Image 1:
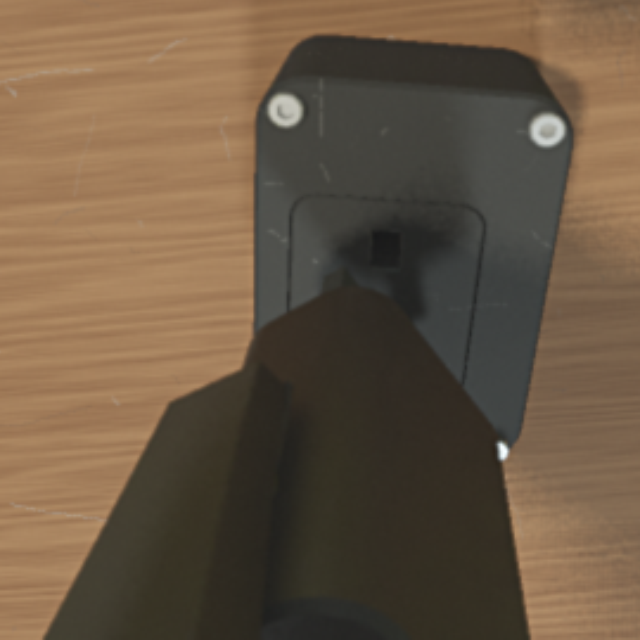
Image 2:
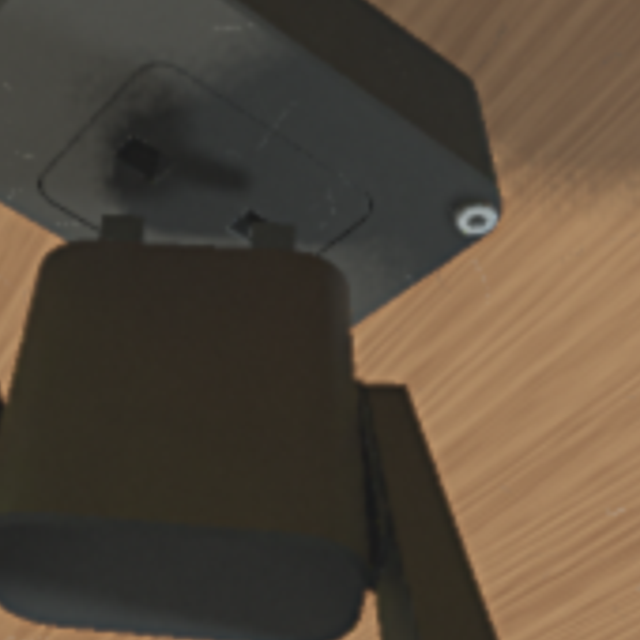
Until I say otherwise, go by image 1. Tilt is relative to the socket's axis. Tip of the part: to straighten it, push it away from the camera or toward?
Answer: Away
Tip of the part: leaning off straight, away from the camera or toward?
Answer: Toward
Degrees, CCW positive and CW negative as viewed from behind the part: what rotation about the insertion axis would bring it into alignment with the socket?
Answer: -37°
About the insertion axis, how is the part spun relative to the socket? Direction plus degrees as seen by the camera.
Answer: CCW 37°
